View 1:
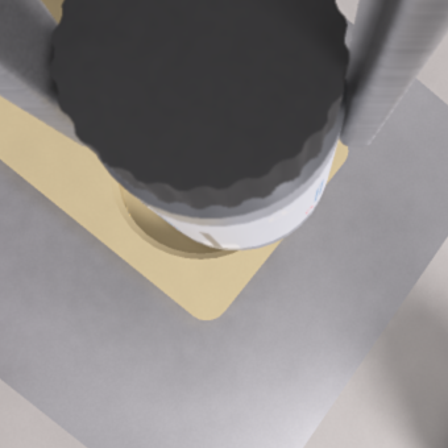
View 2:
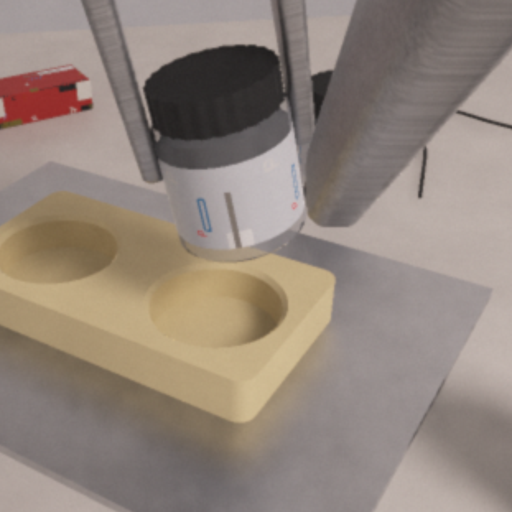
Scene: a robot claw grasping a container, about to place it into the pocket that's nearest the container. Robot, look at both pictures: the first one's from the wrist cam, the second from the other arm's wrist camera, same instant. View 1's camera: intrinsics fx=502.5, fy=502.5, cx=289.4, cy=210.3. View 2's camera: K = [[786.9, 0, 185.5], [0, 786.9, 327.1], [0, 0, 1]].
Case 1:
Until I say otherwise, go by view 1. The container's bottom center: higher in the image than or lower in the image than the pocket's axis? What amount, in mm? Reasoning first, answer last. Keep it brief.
Bottom at [239, 163], pocket at [201, 172]
Gap along the axis ≈ 36.1 mm
Pushed straight in, it lands at [227, 194]
Its miss has a component of 20.4 px down in the image
Scale that way ≈ 3.0 px/mm
Offset = 20.4 / 3.0 = 6.8 mm
=> lower, 6.8 mm

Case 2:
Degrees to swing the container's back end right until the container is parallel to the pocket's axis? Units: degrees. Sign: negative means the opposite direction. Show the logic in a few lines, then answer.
Bottom at [239, 163]
50 mm back along its center line: [208, 70]
If it were straight, that would be at [272, 77]
The difference has a component of 63.8 px left
At about 6.33 px/mm, that's 63.8 / 6.33 = 10.1 mm
Its back end leans asin(10.1 / 50) = 12° that way, so its bottom points right
=> 12

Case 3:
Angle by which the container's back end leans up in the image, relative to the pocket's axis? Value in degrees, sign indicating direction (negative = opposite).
1

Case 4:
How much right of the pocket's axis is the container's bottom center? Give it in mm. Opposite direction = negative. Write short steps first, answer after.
Bottom at [239, 163], pocket at [201, 172]
Gap along the axis ≈ 36.1 mm
Pushed straight in, it lands at [227, 194]
Its miss has a component of 26.7 px right
Scale that way ≈ 3.12 px/mm
Offset = 26.7 / 3.12 = 8.6 mm
=> 8.6

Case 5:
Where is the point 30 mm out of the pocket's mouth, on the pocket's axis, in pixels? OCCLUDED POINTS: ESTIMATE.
[205, 143]

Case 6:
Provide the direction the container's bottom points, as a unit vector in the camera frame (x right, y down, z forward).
[0.00, 0.20, 0.98]

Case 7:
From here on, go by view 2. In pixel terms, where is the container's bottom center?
[242, 228]

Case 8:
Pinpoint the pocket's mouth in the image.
[215, 301]

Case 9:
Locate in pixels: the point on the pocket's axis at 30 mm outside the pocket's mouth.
[215, 235]

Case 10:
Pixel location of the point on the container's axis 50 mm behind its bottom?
[214, 94]

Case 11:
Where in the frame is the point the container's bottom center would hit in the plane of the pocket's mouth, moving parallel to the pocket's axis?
[240, 310]

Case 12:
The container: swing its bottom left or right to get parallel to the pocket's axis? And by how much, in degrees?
left, 12 degrees
